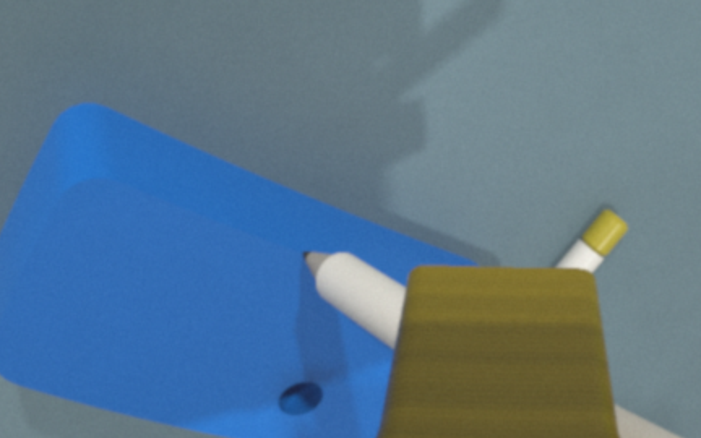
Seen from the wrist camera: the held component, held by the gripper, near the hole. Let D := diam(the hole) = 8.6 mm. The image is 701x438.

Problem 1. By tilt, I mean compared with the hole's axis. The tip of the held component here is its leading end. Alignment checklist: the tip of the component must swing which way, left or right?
right
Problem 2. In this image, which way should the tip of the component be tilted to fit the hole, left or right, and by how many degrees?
Right, 15 degrees
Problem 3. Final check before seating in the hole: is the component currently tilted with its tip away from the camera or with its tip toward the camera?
It is tilted with its tip 9° away from the camera.
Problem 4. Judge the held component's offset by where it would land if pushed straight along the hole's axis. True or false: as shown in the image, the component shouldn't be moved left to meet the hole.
False
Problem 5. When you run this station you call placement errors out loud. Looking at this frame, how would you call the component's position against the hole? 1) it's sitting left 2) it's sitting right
2
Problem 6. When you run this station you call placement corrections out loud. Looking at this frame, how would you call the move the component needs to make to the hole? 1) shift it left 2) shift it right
1
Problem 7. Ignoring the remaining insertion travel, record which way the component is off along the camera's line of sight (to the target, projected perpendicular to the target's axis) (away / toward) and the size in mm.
Toward, 31 mm
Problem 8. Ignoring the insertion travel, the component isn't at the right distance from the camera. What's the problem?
It's too close to the camera.
